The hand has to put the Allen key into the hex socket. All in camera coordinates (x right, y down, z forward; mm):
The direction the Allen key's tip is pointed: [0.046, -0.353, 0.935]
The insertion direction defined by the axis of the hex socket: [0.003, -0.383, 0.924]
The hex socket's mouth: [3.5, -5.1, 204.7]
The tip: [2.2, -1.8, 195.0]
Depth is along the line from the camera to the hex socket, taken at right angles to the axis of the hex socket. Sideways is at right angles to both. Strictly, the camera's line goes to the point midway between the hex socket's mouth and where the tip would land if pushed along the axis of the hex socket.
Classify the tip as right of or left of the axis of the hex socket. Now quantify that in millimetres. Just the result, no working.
Left, 1.3 mm

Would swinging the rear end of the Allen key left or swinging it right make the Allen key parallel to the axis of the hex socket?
Right

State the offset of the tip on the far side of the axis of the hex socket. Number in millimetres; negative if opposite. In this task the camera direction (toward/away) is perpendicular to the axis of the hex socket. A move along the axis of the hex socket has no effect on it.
-0.7

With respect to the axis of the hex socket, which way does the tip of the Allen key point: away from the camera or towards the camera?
Away
